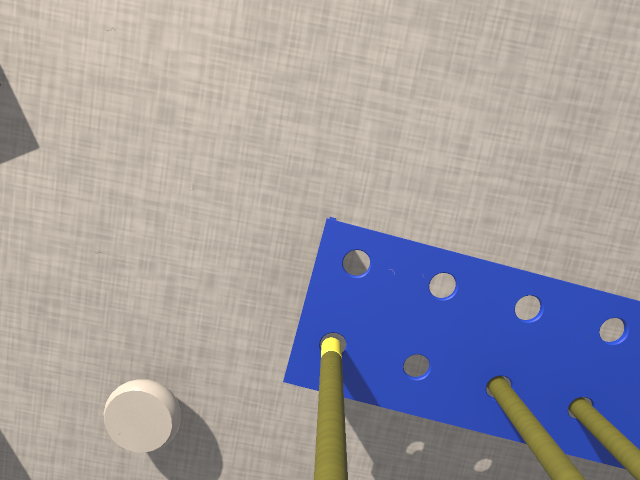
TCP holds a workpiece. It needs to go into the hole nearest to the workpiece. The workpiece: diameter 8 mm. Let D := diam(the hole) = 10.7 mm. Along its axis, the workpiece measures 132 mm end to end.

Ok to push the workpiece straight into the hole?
Yes. It's lined up and straight, so guide it straight in.
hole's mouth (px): [333, 345]
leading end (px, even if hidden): [331, 345]
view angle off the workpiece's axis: 24°
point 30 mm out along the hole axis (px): [333, 382]
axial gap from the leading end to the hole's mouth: 1.1 mm
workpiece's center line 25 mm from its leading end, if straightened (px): [331, 376]
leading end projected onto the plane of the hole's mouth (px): [331, 344]
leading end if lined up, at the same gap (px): [333, 346]
